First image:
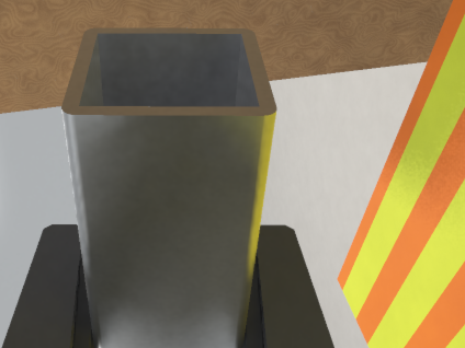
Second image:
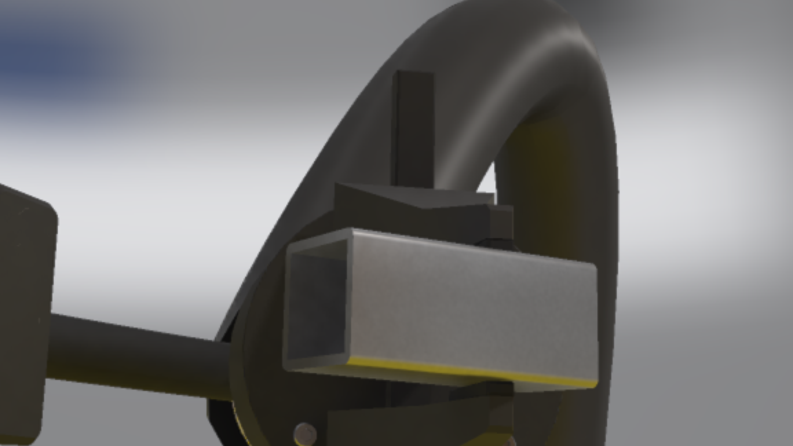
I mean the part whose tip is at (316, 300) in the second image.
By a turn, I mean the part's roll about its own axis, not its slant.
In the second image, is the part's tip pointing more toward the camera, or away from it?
Toward
